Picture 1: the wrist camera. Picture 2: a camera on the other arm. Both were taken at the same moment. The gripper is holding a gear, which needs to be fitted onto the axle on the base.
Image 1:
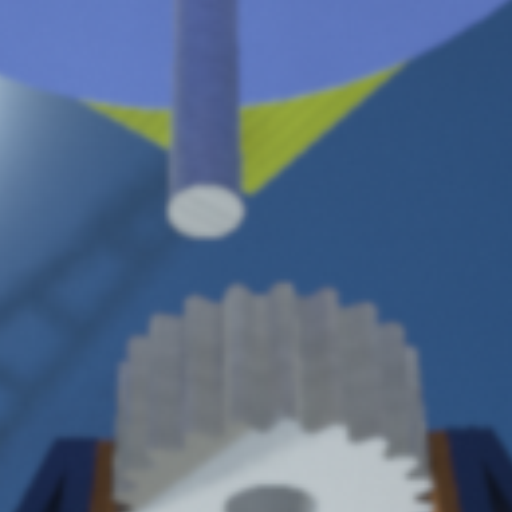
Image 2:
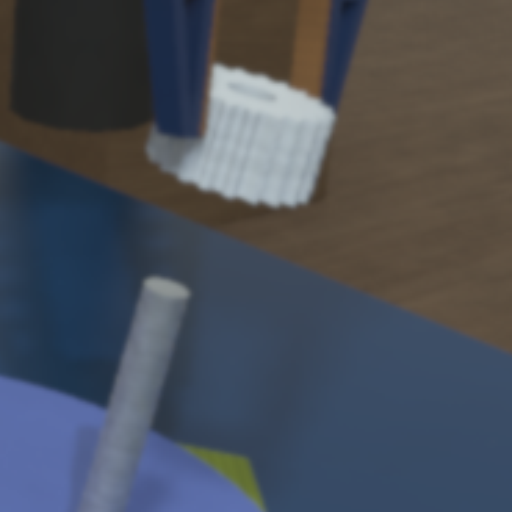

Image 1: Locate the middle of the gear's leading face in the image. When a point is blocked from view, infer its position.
(267, 378)
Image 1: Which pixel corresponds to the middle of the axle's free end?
(205, 212)
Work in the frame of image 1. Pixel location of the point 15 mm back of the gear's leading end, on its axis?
(271, 505)
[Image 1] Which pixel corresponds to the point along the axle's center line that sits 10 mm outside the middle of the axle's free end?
(205, 281)
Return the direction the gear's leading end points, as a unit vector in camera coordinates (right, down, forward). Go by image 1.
[0.04, -0.82, 0.58]
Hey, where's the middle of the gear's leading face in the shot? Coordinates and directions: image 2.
(228, 172)
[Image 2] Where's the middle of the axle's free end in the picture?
(167, 288)
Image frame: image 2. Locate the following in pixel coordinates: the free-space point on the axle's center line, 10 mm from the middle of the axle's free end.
(182, 236)
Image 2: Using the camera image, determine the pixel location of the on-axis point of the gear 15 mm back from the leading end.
(251, 93)
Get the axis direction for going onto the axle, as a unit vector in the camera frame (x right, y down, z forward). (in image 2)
[-0.27, 0.94, 0.20]
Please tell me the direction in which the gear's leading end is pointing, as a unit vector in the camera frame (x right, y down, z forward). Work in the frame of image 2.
[-0.27, 0.94, 0.20]
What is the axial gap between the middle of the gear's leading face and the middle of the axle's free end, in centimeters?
2.23 cm
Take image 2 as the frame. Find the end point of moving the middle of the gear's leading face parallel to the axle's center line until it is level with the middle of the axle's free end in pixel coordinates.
(194, 287)
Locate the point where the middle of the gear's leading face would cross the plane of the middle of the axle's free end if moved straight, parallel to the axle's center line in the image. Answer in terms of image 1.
(262, 216)
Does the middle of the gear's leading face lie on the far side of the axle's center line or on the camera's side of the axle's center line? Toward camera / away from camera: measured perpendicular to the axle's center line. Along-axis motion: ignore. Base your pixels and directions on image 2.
Far side
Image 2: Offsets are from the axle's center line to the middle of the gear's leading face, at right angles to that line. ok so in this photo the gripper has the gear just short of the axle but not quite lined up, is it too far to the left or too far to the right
too far to the right
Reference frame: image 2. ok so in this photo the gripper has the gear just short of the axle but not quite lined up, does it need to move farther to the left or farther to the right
farther to the left
